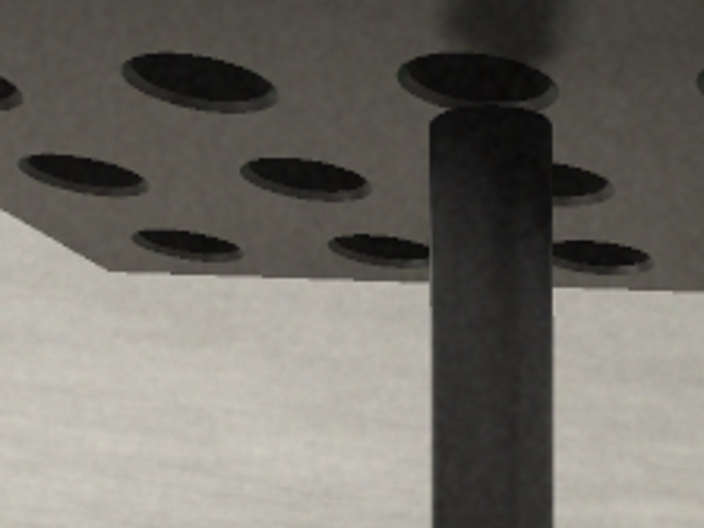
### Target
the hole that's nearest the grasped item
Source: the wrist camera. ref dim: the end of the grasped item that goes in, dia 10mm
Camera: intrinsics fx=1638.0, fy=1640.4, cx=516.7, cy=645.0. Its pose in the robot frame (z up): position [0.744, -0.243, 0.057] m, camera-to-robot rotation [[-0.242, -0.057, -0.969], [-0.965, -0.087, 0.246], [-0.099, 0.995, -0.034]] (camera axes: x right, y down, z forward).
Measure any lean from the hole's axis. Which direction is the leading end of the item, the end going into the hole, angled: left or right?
left

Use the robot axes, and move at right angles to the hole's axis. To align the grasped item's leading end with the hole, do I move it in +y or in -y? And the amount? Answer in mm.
1.6 mm +y

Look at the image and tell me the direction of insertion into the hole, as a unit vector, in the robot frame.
[0.00, 0.00, -1.00]

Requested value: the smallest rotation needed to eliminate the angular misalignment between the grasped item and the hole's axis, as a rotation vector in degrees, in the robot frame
[-6, 3, 0]

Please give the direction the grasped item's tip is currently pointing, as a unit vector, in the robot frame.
[0.05, 0.10, -0.99]

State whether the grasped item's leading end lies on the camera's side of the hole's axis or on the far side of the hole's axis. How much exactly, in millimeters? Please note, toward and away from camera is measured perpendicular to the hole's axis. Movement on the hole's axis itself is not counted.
1.0 mm to the camera's side
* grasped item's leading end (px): (490, 125)
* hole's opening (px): (478, 85)
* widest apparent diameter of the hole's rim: 144 px
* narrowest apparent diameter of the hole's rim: 53 px
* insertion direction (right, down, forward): [0.10, -0.99, 0.03]
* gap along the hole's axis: 3.6 mm
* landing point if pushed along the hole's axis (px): (494, 83)
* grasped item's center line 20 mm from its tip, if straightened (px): (466, 368)
